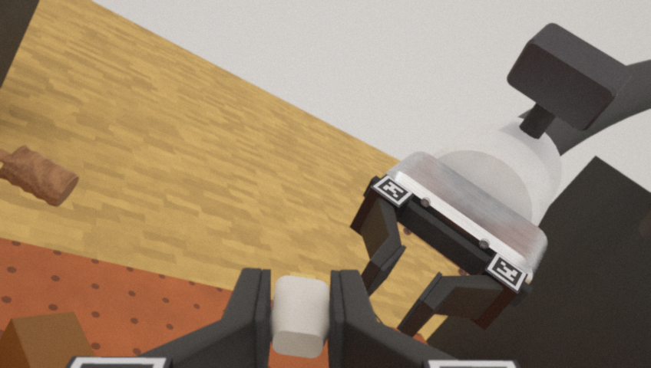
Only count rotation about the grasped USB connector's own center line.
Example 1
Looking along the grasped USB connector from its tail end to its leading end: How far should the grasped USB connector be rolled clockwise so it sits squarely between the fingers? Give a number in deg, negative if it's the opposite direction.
-7
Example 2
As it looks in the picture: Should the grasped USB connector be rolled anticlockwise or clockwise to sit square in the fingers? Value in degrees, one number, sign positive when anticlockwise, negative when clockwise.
7
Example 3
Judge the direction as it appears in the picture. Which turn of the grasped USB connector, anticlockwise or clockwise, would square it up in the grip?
Anticlockwise
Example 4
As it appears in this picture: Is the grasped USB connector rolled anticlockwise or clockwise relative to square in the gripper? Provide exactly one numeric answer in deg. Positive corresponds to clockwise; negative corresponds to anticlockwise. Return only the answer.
7
